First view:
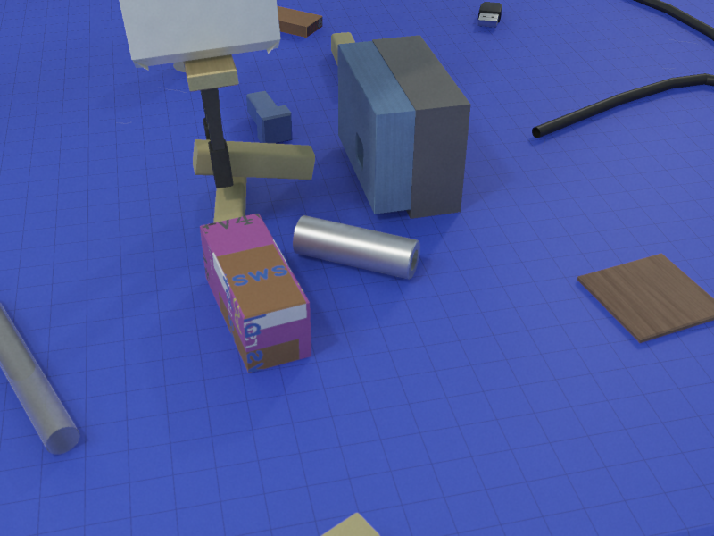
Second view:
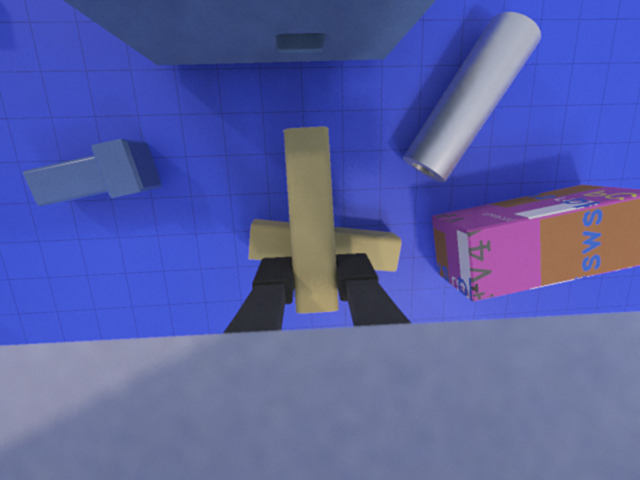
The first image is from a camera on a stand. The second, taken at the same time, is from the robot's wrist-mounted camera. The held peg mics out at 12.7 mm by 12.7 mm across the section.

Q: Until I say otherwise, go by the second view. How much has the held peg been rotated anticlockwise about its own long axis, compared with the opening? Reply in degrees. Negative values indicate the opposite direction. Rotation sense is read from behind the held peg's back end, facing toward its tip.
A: +2.5
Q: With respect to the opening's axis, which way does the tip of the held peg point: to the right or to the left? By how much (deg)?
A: 0.6 degrees left
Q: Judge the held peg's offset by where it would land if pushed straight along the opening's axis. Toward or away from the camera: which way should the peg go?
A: Toward the camera
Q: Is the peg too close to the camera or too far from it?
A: Too far
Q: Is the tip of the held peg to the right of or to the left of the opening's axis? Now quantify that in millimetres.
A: 0 mm
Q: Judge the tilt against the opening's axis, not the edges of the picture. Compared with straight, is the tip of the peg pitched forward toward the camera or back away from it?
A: The tip is pitched back away from the camera.
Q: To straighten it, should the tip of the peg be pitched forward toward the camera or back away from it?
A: The tip should be pitched forward toward the camera.
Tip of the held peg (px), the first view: [310, 162]
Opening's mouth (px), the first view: [359, 151]
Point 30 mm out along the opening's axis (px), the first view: [295, 159]
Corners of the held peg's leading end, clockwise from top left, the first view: [309, 143], [315, 156], [311, 181], [305, 168]
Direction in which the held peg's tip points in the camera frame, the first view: [0.95, 0.01, 0.31]
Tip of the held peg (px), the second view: [306, 133]
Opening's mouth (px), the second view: [301, 43]
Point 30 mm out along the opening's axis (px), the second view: [307, 157]
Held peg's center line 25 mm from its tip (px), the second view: [311, 217]
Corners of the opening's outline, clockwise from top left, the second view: [274, 34], [327, 33], [323, 51], [277, 52]
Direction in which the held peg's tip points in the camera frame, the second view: [-0.06, -1.00, -0.06]
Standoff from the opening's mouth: 23 mm
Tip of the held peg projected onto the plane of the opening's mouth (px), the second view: [301, 47]
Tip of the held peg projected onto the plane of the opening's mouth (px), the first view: [359, 156]
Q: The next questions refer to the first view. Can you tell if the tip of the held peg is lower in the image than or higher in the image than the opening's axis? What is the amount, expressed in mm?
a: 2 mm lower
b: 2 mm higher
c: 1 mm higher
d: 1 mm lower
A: a
